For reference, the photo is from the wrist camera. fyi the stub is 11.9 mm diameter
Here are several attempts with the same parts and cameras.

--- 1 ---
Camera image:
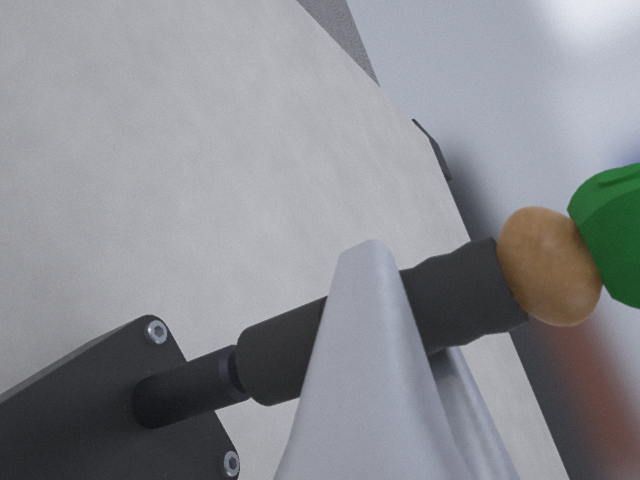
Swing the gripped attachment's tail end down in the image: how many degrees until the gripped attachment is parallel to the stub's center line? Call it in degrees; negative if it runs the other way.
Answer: 0
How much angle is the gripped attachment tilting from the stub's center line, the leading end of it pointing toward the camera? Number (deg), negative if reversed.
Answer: 0
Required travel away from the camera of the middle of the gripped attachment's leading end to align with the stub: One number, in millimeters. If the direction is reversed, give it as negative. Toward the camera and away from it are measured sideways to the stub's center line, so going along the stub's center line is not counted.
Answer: 0
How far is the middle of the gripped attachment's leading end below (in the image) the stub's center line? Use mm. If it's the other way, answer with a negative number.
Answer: 0
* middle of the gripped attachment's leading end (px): x=261, y=365

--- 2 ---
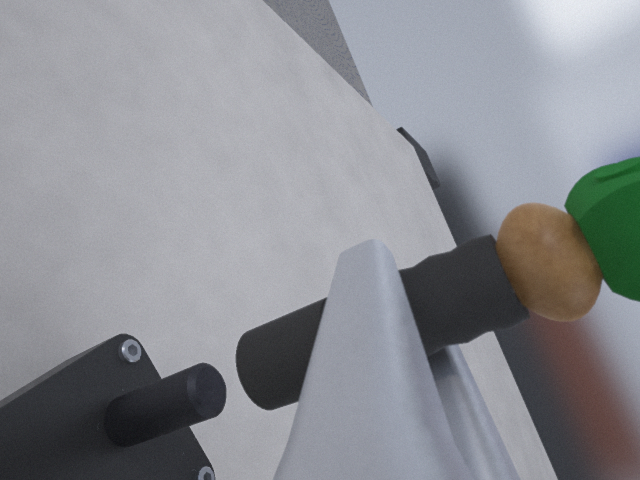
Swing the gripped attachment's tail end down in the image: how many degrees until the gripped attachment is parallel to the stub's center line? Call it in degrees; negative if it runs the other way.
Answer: 0
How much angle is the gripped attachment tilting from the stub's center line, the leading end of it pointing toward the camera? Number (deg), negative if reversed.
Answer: 0
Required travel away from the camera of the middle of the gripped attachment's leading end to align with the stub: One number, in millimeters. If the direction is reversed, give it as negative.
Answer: 0
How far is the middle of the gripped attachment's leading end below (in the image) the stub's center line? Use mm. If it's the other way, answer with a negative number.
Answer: 0
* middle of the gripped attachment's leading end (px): x=261, y=369

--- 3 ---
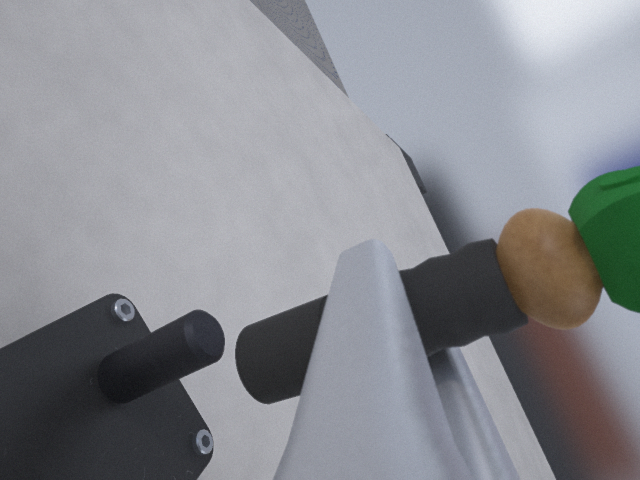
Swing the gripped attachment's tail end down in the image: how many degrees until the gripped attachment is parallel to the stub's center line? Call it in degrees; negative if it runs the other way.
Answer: -4
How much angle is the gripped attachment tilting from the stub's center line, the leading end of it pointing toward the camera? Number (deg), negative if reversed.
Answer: -3
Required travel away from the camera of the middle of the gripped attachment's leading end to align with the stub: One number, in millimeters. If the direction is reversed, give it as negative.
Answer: -3
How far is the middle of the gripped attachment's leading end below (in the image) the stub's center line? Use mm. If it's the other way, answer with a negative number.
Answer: 10
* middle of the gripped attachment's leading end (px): x=261, y=363

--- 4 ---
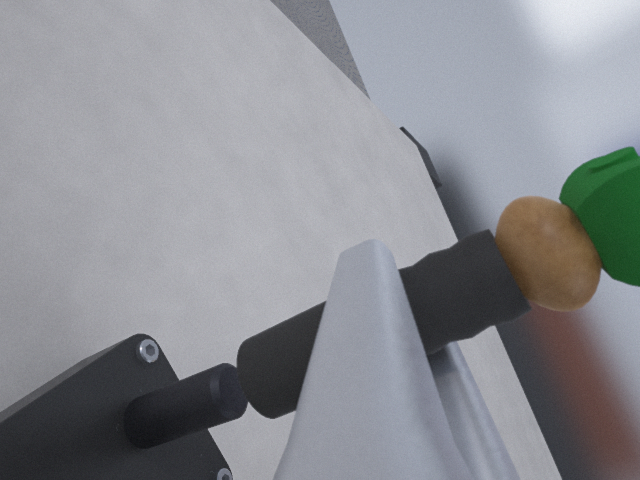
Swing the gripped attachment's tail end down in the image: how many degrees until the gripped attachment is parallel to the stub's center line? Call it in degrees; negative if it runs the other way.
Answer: 3
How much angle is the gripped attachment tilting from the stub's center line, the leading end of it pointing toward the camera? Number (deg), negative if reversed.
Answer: 2
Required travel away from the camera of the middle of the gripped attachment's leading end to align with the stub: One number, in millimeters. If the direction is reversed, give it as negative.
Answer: 2
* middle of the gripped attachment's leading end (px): x=262, y=377

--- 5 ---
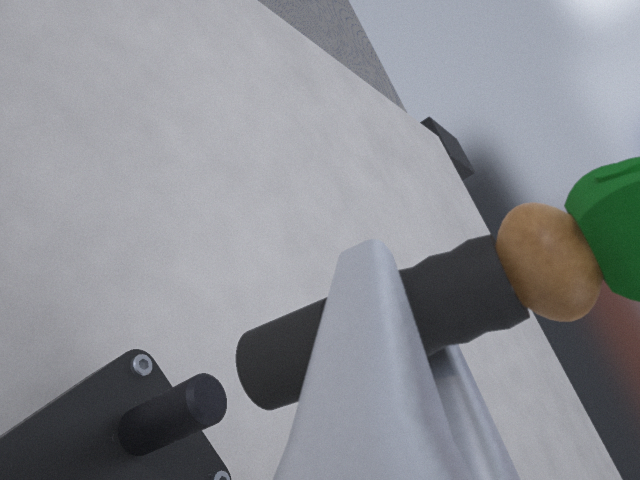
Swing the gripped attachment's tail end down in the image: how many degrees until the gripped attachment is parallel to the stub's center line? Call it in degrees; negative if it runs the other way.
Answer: -4
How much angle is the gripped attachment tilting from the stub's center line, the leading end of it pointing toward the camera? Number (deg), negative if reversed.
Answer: 5
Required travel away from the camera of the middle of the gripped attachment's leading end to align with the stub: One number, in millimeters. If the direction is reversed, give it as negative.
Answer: 3
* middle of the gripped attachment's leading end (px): x=261, y=369

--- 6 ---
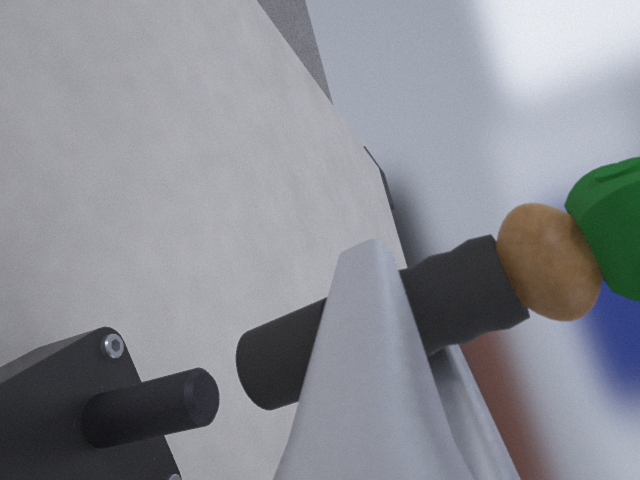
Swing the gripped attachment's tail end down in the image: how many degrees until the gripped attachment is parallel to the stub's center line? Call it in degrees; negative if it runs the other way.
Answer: 5
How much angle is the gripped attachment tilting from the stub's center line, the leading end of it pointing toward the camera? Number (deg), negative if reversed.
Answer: -8
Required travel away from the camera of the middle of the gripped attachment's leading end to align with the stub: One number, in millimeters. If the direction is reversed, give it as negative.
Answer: -2
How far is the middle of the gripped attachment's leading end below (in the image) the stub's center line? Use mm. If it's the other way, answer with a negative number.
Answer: -2
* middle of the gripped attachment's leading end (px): x=261, y=369
